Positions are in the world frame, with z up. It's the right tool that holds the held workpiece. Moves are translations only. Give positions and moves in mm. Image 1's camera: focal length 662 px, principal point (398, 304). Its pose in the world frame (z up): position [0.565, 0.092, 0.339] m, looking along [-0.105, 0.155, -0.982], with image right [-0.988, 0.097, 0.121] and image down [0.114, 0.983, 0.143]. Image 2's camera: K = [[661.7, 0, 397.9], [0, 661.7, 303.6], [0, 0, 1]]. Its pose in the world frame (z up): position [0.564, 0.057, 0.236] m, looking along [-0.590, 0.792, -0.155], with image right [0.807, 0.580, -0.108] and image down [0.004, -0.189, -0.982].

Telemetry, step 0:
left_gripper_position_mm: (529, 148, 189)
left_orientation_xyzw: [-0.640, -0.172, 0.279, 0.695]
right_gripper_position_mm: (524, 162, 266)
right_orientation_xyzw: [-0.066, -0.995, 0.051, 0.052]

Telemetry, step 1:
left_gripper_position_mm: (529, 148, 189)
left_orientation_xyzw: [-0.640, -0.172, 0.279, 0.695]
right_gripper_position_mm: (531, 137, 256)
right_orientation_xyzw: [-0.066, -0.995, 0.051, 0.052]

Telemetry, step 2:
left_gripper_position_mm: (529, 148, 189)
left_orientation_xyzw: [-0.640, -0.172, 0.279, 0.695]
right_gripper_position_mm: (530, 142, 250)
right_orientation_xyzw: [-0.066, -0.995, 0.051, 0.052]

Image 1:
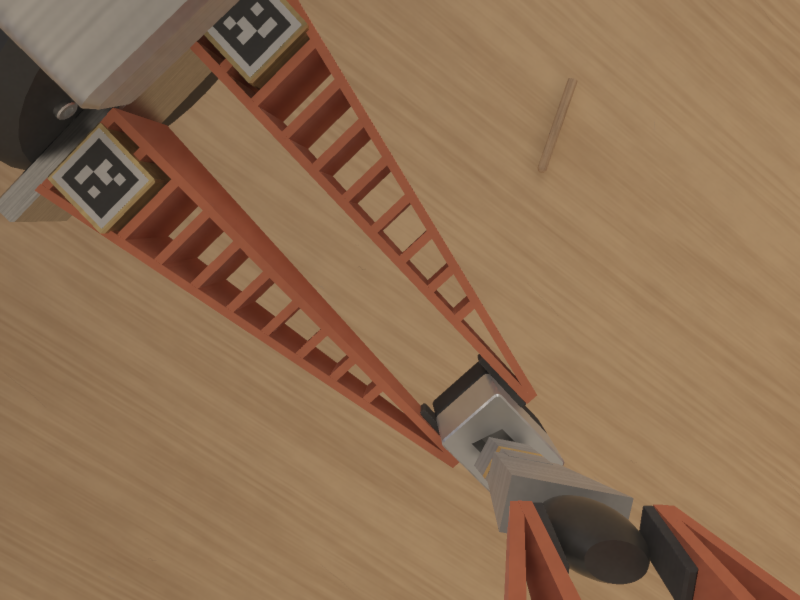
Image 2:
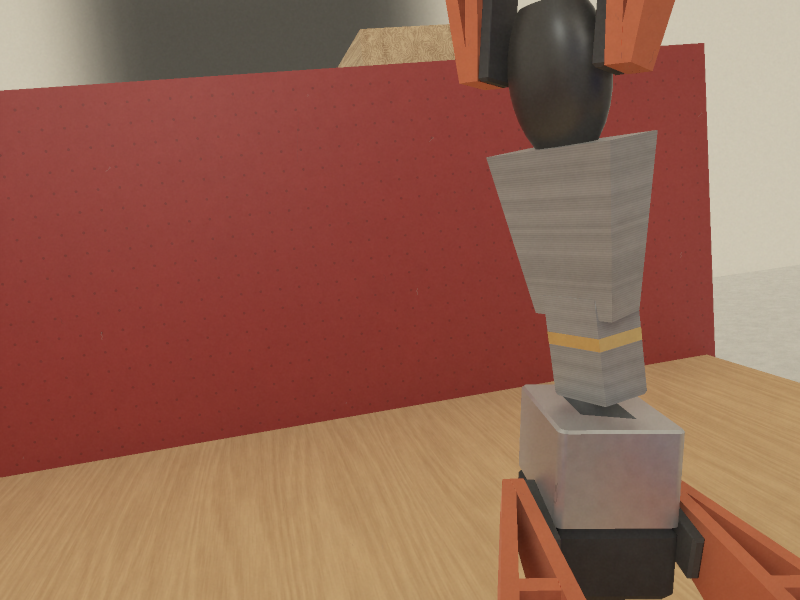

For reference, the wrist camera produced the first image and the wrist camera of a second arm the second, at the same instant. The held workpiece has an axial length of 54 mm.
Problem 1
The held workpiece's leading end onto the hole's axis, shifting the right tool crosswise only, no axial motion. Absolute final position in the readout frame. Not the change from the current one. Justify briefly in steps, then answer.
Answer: Now at (530, 142, 250)
Move by (0, 1, 0)
x: 530 + 0 = 530
y: 142 + 1 = 143
z: 250 + 0 = 250
So: (530, 143, 250)
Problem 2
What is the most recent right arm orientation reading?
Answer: [-0.066, -0.995, 0.051, 0.052]
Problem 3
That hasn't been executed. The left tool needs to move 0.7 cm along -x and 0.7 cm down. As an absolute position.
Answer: (522, 148, 182)
